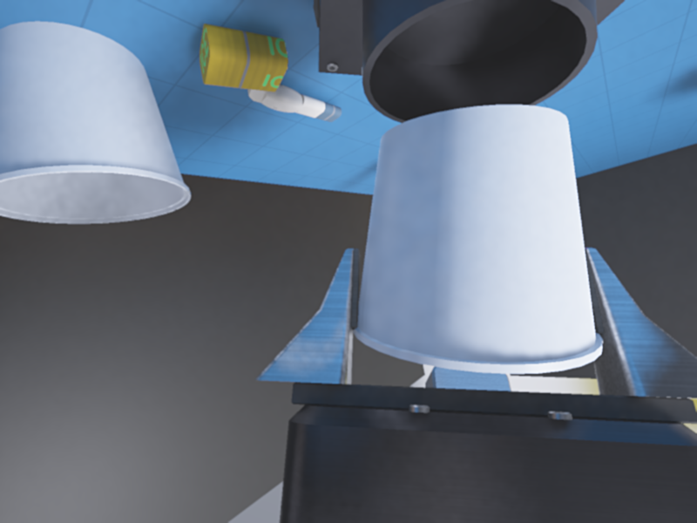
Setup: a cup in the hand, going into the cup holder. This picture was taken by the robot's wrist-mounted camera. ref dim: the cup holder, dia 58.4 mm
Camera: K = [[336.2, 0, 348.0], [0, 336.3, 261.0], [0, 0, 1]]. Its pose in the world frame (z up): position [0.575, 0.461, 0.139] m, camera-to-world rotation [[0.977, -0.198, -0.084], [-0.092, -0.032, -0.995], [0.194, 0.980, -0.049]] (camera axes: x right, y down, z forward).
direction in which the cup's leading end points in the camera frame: [-0.01, -1.00, -0.09]
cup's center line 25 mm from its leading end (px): [464, 216]
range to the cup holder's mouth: 11.9 cm

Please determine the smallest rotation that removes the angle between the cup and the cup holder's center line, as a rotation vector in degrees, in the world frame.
[-9, 0, -2]

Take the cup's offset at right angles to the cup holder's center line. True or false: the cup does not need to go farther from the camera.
True

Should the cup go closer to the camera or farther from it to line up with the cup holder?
Closer
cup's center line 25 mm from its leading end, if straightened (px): [467, 215]
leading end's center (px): [466, 137]

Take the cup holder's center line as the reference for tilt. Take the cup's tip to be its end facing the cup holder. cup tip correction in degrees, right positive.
-1.8

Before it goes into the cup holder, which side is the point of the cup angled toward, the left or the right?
It's angled toward the right.

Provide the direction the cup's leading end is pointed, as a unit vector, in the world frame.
[0.19, 0.12, -0.97]

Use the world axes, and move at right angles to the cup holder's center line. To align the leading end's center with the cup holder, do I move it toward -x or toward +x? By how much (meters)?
0.0011 m -x
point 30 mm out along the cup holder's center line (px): [468, 178]
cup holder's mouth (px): [467, 79]

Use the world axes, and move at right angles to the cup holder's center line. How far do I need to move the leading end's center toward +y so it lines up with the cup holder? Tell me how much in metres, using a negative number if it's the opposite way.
0.0071
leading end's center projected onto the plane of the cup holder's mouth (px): [465, 93]

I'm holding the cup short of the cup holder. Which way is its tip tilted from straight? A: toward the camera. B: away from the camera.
A

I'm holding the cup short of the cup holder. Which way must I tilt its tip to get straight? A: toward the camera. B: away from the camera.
B

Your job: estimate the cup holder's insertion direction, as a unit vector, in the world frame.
[0.20, -0.04, -0.98]
